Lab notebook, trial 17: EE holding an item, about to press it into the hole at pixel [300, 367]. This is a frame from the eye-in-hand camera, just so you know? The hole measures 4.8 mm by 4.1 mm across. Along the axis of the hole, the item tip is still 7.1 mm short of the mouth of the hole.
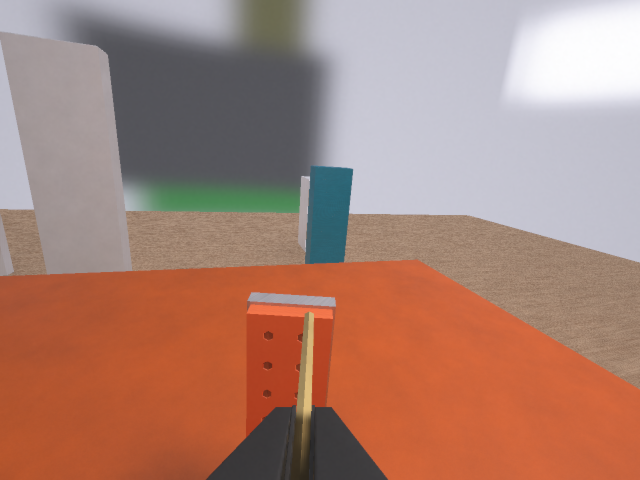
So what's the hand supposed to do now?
Twist the item 4° clockwise, as seen from its rear end. Move the item 2.1 mm to the left and 32.0 mm further from the camera. Then slide it straight in.

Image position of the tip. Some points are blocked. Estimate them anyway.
(309, 315)

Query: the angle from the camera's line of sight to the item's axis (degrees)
30°

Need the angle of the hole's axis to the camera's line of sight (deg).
40°

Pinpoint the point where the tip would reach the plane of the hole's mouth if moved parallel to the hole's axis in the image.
(309, 307)
